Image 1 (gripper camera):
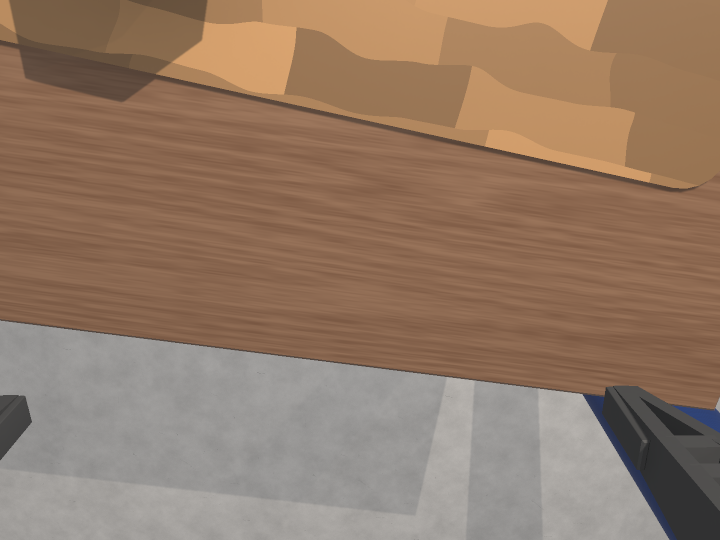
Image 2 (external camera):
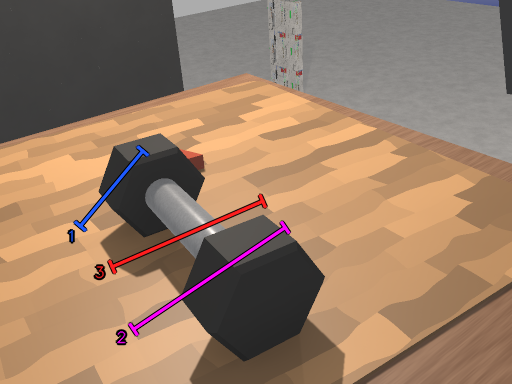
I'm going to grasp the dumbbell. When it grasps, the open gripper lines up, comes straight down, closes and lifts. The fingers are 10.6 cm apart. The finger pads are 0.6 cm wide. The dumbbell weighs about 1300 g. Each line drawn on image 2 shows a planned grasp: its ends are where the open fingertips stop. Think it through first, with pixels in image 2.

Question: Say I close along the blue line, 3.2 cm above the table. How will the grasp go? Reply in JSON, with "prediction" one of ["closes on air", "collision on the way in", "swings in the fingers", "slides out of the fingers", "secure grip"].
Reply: Open fingertips: (80, 226) and (142, 151)
Way in: clear.
The fingers overlap it by 2.6 cm from their tips.
They meet a corner or a slope.
That's too steep for friction to hold.
Answer: {"prediction": "slides out of the fingers"}
